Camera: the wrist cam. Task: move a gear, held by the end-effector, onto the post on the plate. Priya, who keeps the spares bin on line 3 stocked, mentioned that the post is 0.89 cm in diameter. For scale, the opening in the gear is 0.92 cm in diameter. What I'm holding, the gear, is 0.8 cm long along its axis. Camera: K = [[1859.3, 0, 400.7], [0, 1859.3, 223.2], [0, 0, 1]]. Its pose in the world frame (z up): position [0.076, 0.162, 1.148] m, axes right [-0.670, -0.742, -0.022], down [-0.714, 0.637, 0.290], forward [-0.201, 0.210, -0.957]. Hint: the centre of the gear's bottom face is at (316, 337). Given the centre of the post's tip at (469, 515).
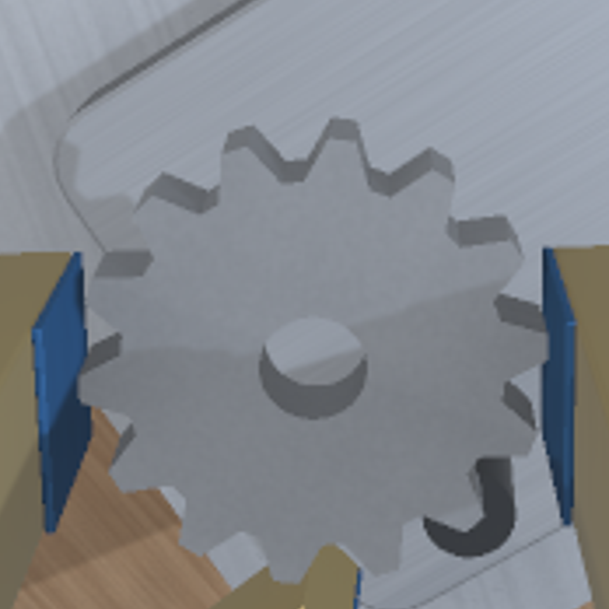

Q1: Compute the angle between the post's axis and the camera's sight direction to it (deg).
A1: 26

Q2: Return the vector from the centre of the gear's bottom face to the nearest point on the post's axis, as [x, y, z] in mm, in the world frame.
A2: [-24.0, 3.1, 0.0]

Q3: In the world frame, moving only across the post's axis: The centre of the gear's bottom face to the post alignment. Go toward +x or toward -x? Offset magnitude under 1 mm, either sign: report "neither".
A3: -x

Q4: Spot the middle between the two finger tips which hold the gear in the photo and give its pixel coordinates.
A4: (315, 342)

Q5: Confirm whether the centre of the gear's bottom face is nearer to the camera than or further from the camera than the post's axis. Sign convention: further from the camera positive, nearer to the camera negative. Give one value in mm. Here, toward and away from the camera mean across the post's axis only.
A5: -19.0

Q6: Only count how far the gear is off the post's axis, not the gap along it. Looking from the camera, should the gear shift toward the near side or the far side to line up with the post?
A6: Far side

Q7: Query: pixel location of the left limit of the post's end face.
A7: (422, 512)

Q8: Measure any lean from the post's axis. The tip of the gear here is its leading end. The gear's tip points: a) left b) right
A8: a

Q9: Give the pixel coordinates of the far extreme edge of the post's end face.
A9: (465, 557)

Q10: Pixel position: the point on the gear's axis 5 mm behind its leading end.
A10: (314, 356)

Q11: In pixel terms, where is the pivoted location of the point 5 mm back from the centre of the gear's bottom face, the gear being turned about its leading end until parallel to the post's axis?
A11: (312, 357)

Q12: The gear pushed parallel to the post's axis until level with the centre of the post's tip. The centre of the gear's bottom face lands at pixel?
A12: (320, 315)

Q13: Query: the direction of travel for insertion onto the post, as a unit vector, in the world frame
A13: [0.00, 0.00, -1.00]

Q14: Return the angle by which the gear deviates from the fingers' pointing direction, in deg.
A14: 0

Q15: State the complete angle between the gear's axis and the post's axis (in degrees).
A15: 2
